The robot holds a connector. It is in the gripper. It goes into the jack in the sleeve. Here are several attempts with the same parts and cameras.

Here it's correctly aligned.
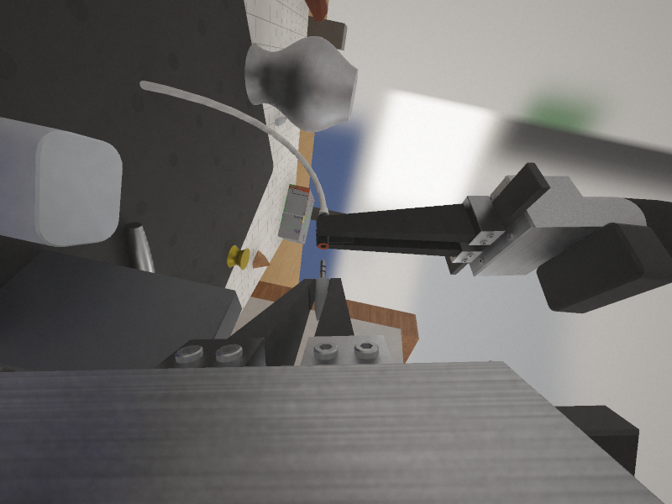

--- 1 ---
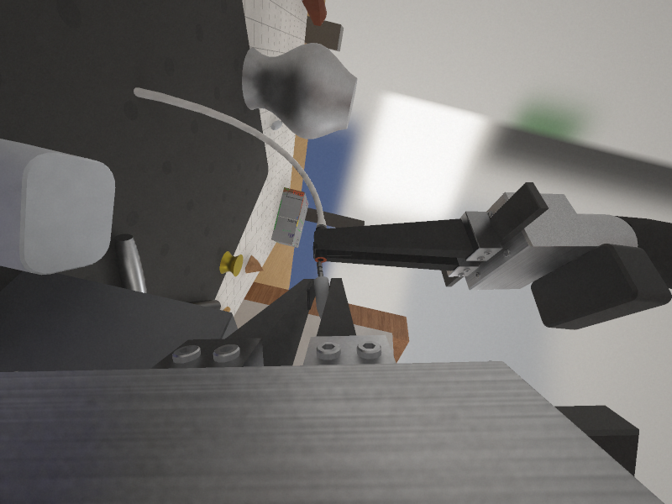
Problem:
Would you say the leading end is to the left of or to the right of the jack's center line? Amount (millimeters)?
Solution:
left, 1 mm
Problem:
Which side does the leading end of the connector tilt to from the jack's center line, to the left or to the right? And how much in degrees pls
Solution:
left, 7°
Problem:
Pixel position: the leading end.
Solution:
x=319, y=262
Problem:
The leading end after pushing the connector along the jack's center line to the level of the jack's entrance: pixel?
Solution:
x=319, y=259
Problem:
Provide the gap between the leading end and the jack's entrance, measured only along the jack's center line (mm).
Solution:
2 mm

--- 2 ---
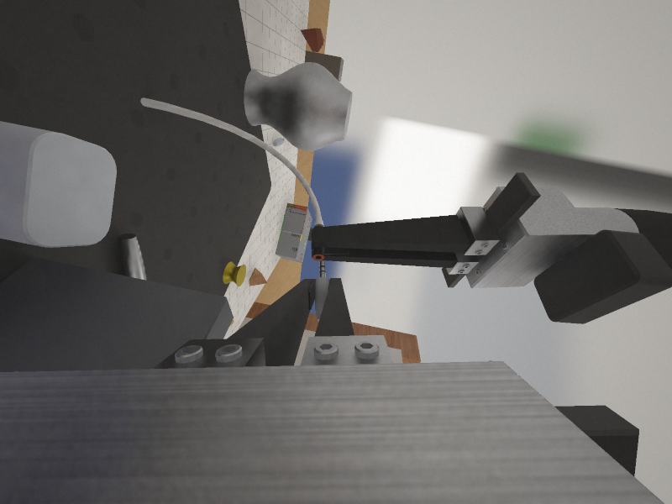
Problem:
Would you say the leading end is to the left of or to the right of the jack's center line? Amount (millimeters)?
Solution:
right, 3 mm
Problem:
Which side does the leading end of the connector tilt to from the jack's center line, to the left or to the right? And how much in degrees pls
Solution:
left, 1°
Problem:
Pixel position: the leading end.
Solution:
x=322, y=261
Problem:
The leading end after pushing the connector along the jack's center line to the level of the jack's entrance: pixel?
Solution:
x=322, y=255
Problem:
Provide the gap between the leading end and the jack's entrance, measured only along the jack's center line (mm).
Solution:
4 mm

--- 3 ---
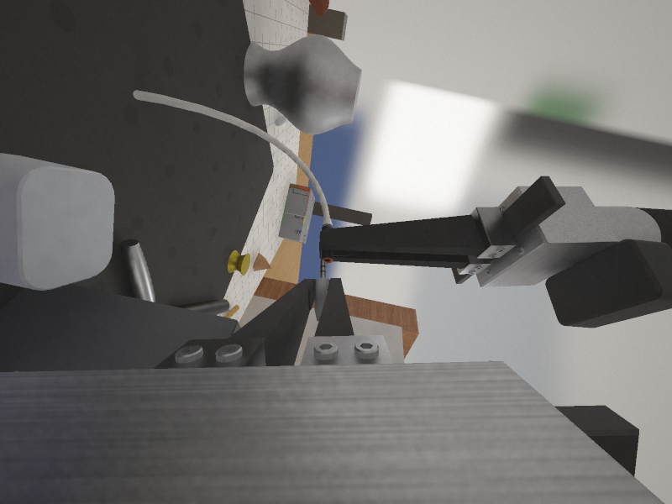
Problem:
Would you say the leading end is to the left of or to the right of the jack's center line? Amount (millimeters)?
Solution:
left, 3 mm
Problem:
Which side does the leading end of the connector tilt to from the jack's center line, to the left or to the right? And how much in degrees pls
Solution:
0°
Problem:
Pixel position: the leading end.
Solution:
x=323, y=260
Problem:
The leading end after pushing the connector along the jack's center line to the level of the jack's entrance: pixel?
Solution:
x=323, y=260
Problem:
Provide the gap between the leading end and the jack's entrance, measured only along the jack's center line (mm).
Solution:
0 mm

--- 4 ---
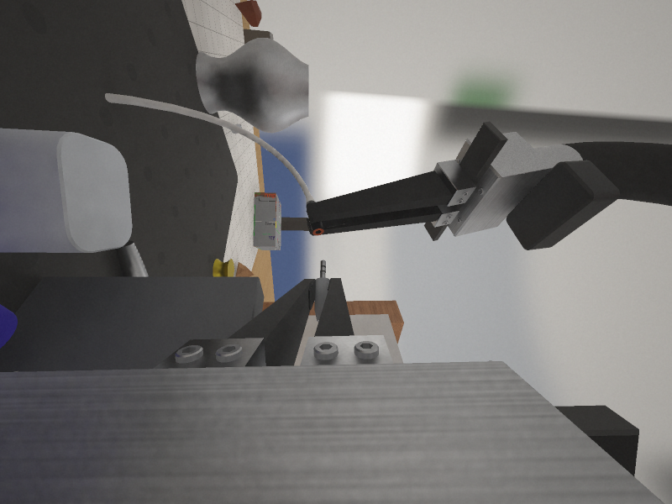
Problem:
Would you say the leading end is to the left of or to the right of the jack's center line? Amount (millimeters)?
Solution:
left, 2 mm
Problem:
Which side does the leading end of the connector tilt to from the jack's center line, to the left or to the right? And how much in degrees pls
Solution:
right, 13°
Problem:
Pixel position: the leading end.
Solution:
x=323, y=260
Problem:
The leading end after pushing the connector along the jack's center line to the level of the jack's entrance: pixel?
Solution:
x=315, y=232
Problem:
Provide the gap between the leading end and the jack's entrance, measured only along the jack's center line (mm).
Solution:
23 mm

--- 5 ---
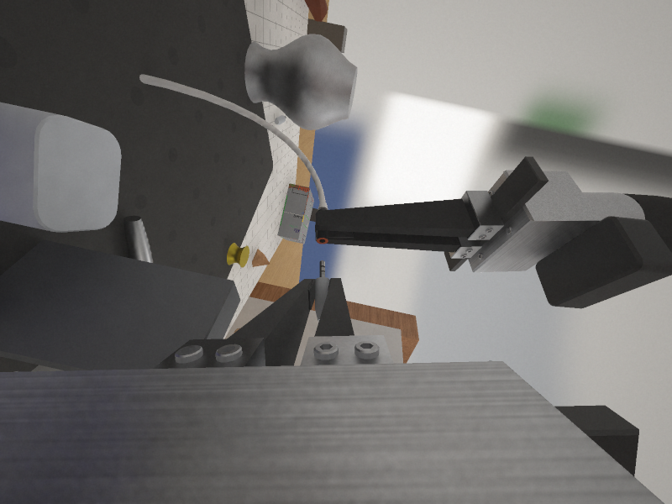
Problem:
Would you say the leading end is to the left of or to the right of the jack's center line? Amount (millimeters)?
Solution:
0 mm
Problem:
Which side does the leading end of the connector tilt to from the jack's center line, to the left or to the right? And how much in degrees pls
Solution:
left, 2°
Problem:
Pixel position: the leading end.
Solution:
x=322, y=261
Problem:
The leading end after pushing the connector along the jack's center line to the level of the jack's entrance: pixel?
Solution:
x=322, y=243
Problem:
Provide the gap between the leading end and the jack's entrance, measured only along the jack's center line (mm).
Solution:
14 mm
